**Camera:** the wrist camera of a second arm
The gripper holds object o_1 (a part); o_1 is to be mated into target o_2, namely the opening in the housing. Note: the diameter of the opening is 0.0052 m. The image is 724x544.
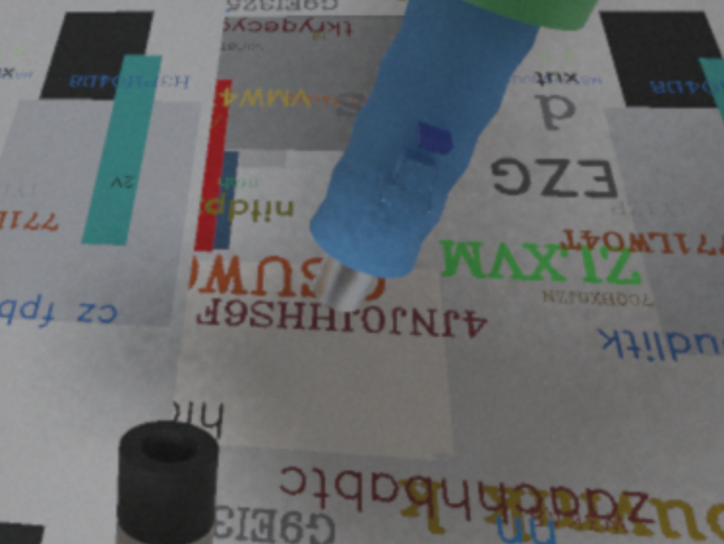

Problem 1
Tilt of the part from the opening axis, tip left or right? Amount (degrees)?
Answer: 15° left
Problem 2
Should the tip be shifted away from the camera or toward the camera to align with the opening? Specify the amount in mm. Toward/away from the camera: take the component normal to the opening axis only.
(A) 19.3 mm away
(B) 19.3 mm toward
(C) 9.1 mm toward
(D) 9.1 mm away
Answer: C
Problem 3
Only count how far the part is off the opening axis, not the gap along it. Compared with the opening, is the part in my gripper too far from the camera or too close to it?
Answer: It's too far from the camera.
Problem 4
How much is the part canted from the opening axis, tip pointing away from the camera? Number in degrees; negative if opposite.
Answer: 15
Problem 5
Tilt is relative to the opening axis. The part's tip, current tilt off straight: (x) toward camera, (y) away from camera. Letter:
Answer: y
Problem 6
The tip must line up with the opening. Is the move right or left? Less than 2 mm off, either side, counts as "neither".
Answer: Left
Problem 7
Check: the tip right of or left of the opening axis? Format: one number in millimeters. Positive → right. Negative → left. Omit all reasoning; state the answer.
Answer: 14.1
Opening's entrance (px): (169, 445)
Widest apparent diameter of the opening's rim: 58 px
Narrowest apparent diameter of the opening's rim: 31 px
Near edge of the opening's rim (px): (165, 461)
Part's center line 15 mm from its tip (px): (402, 160)
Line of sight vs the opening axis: 59°
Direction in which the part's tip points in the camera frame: [-0.28, 0.81, 0.52]
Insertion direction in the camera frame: [-0.05, 0.96, 0.28]
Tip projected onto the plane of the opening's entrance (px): (323, 412)
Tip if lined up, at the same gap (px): (175, 318)
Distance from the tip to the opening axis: 16.8 mm
